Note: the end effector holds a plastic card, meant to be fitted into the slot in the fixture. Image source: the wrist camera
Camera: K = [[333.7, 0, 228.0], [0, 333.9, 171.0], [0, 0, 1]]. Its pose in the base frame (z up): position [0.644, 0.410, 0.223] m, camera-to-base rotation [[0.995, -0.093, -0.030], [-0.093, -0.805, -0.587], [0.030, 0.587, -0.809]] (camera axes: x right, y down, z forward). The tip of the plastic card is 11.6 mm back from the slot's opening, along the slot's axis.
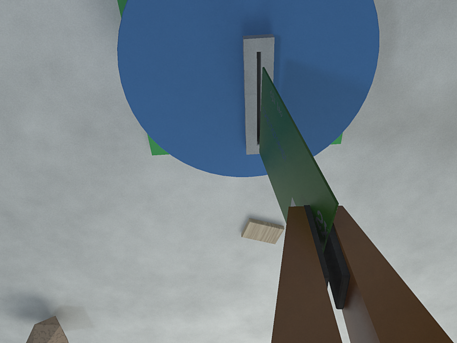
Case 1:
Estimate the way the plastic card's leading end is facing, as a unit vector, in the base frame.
[-0.14, 0.16, -0.98]

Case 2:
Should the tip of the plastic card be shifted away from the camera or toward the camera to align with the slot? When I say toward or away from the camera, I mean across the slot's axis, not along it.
Toward

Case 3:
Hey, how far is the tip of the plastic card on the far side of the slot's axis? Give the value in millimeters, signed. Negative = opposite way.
1

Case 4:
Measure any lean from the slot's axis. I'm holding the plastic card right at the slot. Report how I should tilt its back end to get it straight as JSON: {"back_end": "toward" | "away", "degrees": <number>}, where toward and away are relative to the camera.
{"back_end": "toward", "degrees": 11}

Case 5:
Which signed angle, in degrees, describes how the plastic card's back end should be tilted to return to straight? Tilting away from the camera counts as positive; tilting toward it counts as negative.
-11°

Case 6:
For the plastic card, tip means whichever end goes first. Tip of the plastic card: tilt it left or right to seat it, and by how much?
Right by 6°

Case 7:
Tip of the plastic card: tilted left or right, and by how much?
Left by 6°

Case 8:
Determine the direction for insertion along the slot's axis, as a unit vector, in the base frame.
[0.00, 0.00, -1.00]

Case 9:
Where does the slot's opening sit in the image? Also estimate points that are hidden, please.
(258, 102)

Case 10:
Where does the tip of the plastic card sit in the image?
(261, 113)

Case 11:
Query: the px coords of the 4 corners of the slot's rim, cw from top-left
(257, 52), (260, 52), (260, 144), (257, 144)

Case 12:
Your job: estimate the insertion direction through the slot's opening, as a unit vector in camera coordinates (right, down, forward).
[-0.03, -0.59, 0.81]

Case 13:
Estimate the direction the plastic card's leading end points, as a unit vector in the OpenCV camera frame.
[-0.18, -0.69, 0.70]

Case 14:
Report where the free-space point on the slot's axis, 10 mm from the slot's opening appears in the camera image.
(260, 110)

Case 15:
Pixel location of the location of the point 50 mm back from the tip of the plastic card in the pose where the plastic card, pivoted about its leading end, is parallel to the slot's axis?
(274, 168)

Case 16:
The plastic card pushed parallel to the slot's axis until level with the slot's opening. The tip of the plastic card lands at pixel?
(259, 104)
